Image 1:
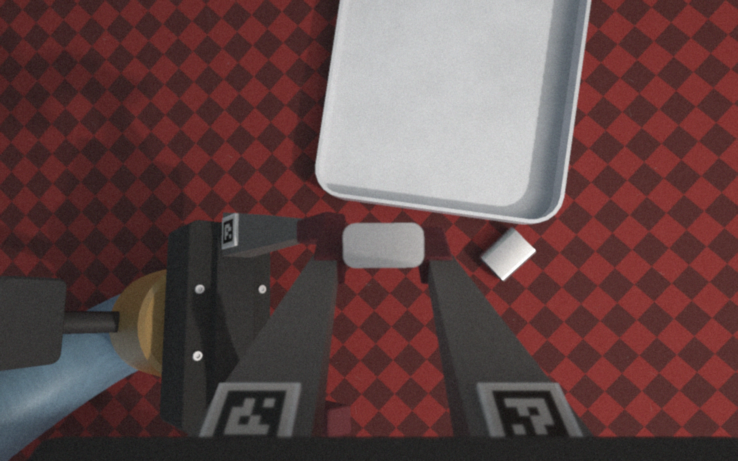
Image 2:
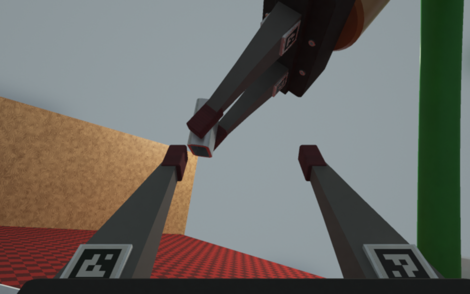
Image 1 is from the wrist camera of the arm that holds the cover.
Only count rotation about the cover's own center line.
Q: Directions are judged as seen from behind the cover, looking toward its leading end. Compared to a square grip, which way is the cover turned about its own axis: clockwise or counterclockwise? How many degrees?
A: 0°
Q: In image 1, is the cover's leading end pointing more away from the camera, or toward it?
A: away
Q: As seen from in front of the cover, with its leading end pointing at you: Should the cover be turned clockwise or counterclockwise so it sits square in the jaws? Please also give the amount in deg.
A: 0°
